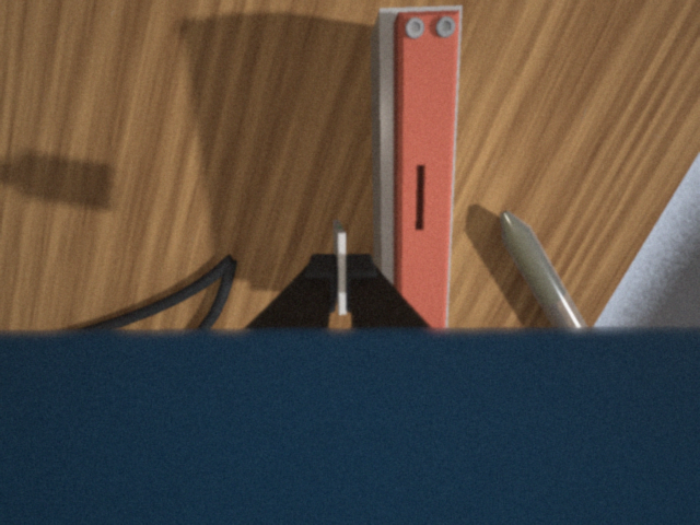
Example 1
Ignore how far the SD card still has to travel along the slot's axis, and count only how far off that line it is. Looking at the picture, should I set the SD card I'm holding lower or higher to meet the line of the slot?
higher
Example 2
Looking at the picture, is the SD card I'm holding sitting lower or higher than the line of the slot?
lower
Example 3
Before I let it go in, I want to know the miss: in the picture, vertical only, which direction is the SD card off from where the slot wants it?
Down
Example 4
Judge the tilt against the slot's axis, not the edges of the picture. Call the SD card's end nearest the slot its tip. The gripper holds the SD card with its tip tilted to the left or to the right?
The tip is tilted to the left.
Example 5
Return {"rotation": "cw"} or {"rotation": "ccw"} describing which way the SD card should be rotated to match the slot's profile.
{"rotation": "ccw"}
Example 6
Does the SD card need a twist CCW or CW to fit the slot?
It needs a 2° twist CCW.
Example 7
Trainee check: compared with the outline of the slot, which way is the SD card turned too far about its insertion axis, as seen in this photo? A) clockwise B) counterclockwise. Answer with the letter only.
A
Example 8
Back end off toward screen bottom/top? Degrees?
Toward screen top, 6°
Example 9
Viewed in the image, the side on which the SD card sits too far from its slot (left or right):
Left
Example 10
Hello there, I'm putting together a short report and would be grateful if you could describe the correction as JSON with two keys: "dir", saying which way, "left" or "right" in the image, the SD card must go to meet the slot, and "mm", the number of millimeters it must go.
{"dir": "right", "mm": 32}
